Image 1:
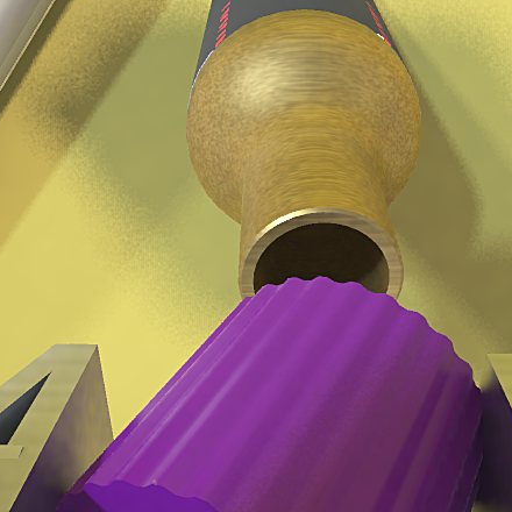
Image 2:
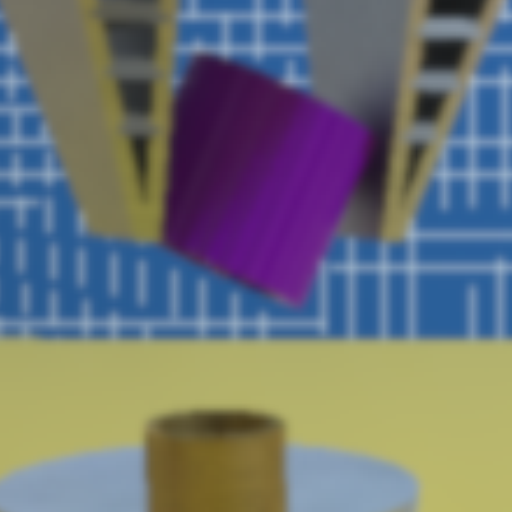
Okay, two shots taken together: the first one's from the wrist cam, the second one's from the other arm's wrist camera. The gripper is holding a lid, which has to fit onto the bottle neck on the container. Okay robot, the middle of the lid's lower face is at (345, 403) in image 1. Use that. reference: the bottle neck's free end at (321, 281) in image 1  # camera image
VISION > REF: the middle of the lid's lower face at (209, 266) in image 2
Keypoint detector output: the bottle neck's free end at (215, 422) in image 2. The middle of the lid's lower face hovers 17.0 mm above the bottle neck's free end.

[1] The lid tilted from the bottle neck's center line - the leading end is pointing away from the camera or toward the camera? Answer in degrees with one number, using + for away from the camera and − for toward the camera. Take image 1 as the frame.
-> +5.2
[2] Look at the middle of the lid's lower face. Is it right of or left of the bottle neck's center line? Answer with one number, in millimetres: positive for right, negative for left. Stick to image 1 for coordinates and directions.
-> +0.7
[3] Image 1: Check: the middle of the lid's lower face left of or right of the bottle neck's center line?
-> Right
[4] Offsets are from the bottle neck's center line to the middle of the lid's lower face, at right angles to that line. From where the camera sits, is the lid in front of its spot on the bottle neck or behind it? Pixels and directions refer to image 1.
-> in front
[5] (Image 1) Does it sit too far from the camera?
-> No.
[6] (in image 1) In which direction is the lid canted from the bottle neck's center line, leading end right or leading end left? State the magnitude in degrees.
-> Right, 26.6 deg
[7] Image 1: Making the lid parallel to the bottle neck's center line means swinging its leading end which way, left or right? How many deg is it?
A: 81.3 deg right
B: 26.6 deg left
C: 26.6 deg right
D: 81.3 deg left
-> B
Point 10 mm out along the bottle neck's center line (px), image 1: (329, 352)
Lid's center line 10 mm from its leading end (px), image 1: (285, 504)
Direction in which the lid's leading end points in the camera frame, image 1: [0.41, -0.45, 0.80]
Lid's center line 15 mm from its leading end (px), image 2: (267, 135)
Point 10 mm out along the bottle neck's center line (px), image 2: (212, 330)
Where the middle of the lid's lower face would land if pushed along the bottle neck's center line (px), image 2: (214, 424)
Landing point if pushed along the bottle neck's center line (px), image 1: (327, 271)
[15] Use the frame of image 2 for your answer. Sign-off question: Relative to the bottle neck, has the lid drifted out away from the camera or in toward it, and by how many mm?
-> In toward the camera, 1.3 mm
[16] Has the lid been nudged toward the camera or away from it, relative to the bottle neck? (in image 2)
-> Toward it
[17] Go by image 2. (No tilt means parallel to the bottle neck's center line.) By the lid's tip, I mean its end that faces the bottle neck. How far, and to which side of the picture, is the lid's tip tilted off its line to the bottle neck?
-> 25.5° to the left
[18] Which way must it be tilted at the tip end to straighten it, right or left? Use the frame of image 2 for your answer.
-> right
